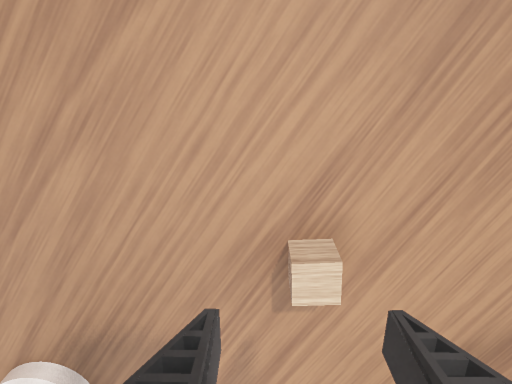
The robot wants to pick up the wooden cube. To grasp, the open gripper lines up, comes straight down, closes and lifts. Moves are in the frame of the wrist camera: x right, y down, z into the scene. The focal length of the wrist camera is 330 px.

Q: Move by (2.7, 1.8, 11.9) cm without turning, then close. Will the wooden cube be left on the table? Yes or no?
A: No

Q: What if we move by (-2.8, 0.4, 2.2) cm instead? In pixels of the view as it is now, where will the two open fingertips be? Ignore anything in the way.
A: (157, 318) and (293, 319)

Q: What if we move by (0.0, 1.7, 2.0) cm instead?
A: (225, 351) and (365, 353)

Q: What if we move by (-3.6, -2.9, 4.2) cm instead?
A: (153, 231) and (272, 232)
